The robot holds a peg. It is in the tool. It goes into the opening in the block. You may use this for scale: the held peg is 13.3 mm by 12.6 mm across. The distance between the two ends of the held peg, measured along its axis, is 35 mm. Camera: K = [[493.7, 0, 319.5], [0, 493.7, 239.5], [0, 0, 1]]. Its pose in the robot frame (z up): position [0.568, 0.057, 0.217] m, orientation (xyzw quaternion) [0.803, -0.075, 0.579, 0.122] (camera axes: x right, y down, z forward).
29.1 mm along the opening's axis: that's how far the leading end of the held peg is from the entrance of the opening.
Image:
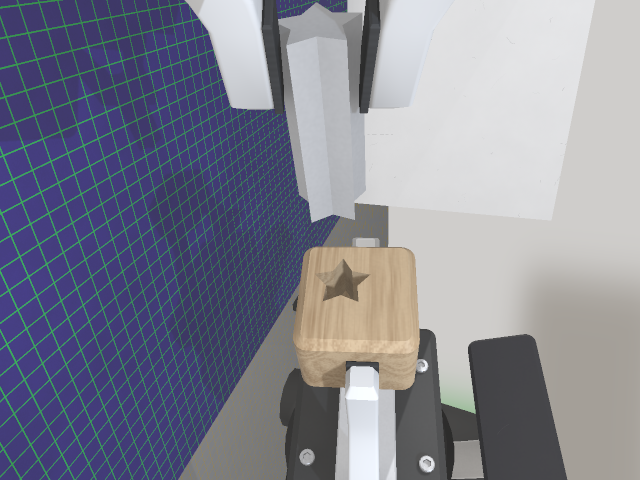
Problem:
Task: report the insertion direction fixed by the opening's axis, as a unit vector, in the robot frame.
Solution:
[0.54, -0.84, -0.07]

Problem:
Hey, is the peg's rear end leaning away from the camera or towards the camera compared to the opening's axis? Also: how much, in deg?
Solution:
0.0°

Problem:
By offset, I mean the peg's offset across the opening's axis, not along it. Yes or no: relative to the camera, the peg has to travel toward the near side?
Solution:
No

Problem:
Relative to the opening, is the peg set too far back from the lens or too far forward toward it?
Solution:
Too far forward toward the lens, 2 mm.

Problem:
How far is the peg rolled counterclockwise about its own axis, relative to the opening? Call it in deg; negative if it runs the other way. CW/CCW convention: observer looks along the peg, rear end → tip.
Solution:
+5.0

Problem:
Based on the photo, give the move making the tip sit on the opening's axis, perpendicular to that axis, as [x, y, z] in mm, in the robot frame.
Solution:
[1.4, 0.9, -0.1]

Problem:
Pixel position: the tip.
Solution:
(332, 200)

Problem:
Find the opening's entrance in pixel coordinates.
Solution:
(341, 281)

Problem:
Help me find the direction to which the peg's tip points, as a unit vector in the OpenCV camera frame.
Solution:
[0.08, 0.66, 0.75]

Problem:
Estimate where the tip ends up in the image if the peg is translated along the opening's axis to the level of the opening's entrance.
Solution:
(340, 287)

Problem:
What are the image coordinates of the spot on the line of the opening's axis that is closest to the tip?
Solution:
(334, 194)
